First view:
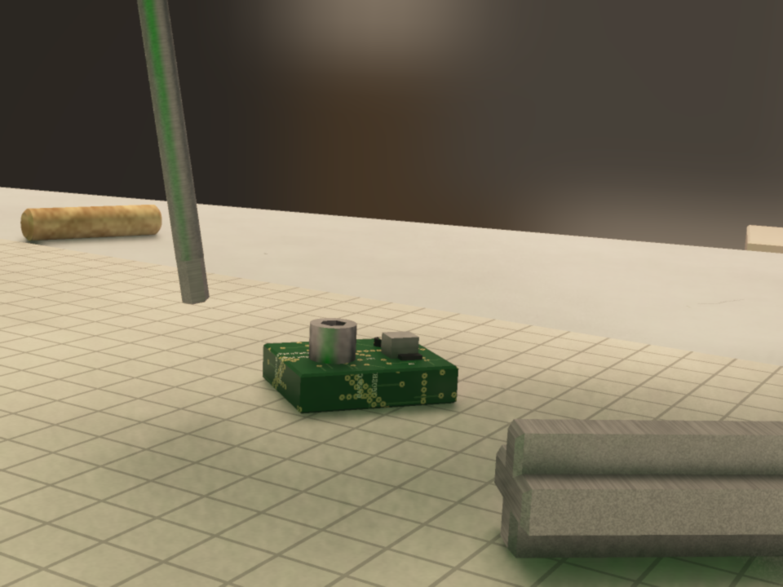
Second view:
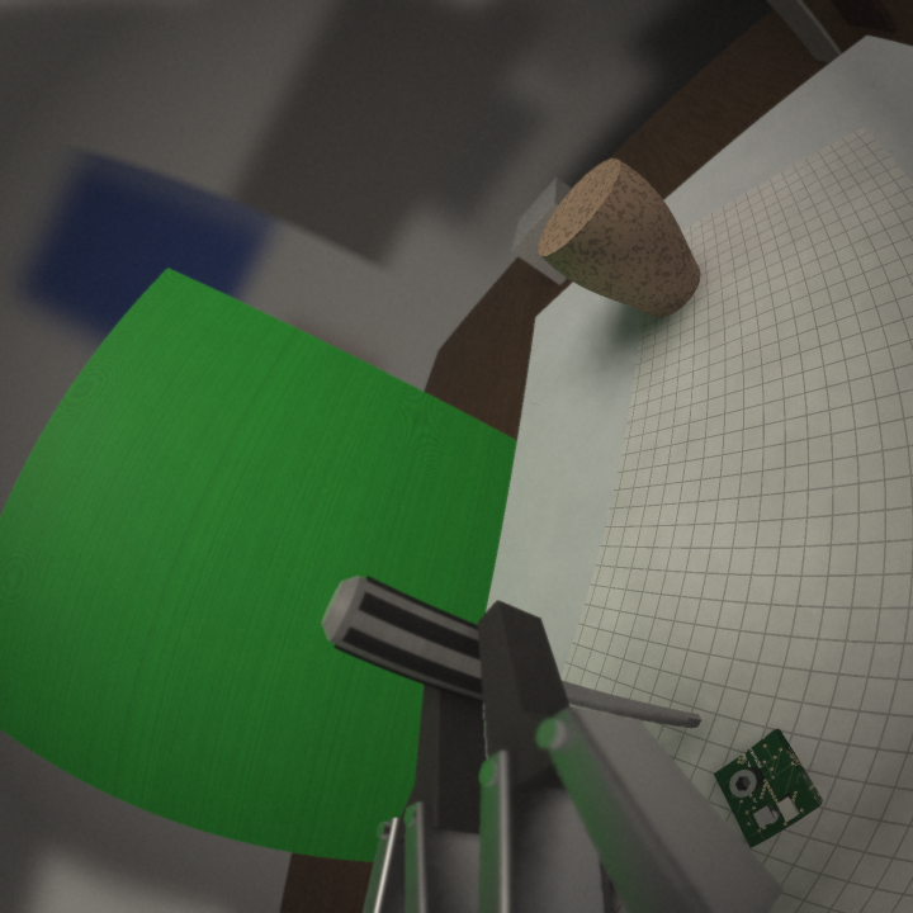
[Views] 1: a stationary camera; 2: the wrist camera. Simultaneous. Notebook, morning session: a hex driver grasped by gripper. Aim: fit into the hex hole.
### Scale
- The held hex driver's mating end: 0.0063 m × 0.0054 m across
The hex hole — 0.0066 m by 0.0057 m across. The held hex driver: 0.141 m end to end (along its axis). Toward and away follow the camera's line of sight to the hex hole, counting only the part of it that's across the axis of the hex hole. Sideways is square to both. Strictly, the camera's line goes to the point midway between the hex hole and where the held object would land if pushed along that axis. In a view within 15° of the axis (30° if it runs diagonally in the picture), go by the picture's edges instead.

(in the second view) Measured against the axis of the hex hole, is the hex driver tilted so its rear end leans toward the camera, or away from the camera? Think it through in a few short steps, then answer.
Tip at [695, 721]
50 mm back along its center line: [613, 704]
If it were straight, that would be at [619, 725]
The difference has a component of 5.7 px away from the camera
At about 2.56 px/mm, that's 5.7 / 2.56 = 2.2 mm
Its rear end leans asin(2.2 / 50) = 3° that way, so its tip points toward the camera
=> Away
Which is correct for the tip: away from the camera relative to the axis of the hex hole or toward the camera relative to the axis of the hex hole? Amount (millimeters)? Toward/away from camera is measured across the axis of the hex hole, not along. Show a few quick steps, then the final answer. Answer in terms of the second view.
The second view: tip at [695, 721], hex hole at [742, 783]
The first view: tip at [196, 301], hex hole at [333, 323]
Let g be the gap along the axis, d the offset away from the second view's camera, and s the offset downward in the second view
s ≈ -30.5 mm
In the second view it looks 9.0 mm out along the axis: 0.39 g + 0.9 d + 0.2 s = 9.0
In the first view it looks 3.7 mm out along the axis: 0.98 g - 0.22 d - 0.01 s = 3.7
Solving: g = 6.6 mm, d = 13.9 mm
=> 13.9 mm away
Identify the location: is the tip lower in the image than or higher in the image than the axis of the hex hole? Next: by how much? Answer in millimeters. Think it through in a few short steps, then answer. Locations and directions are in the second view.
Tip at [695, 721], hex hole at [742, 783]
Gap along the axis ≈ 6.7 mm
Pushed straight in, it lands at [703, 720]
Its miss has a component of 72.2 px up in the image
Scale that way ≈ 2.37 px/mm
Offset = 72.2 / 2.37 = 30.5 mm
=> 30.5 mm higher
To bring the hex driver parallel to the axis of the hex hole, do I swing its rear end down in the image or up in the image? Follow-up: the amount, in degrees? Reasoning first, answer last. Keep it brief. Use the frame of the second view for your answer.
Tip at [695, 721]
50 mm back along its center line: [613, 704]
If it were straight, that would be at [619, 725]
The difference has a component of 22.2 px up in the image
At about 2.99 px/mm, that's 22.2 / 2.99 = 7.4 mm
Its rear end leans asin(7.4 / 50) = 9° that way, so its tip points down in the image
=> 9 deg down
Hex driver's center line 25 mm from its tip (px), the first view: [180, 191]
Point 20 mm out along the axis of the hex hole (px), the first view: [336, 239]
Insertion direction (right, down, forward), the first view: [-0.05, 0.98, 0.19]
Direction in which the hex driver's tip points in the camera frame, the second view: [0.85, 0.48, 0.19]
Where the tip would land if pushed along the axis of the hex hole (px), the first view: [195, 330]
